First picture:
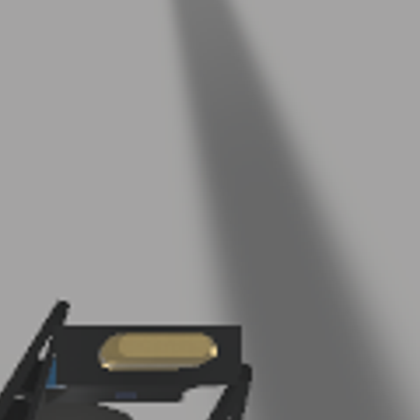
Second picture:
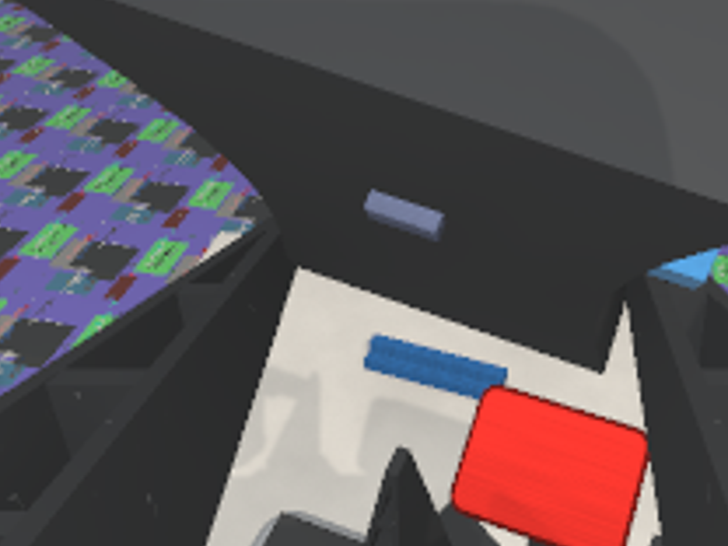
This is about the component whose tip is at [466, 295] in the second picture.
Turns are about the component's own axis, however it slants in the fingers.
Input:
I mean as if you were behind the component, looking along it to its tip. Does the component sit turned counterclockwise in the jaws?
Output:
no

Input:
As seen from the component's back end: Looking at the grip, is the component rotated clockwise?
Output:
yes

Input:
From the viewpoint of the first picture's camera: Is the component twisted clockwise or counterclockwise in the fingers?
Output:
counterclockwise

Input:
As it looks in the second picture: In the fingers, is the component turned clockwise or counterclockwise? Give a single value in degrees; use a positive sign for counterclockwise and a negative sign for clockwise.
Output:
-19
